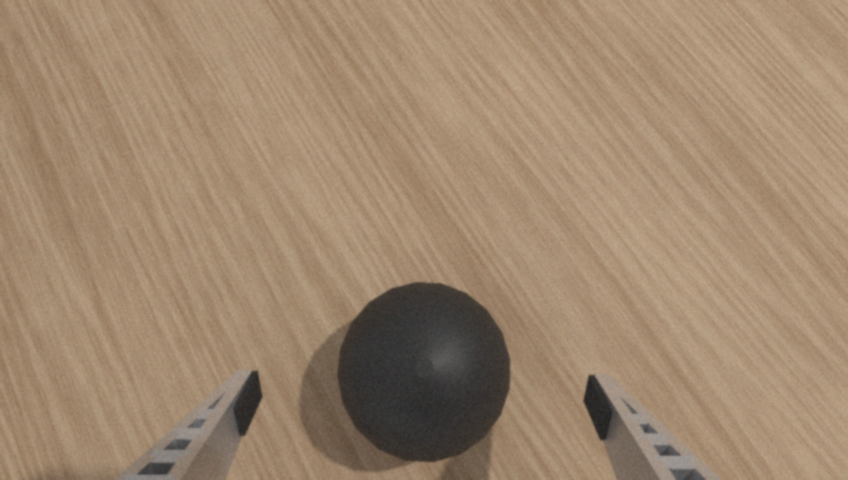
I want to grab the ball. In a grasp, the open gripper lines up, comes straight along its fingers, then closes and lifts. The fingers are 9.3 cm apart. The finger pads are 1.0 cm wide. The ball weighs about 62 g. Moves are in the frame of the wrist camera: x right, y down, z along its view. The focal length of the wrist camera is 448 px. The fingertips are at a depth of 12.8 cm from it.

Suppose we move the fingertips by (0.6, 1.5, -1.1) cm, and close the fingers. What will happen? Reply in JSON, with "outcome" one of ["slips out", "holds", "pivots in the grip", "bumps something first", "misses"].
{"outcome": "misses"}

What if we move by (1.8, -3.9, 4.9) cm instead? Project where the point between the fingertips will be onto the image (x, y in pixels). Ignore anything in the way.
(467, 247)

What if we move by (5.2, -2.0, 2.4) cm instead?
(575, 304)
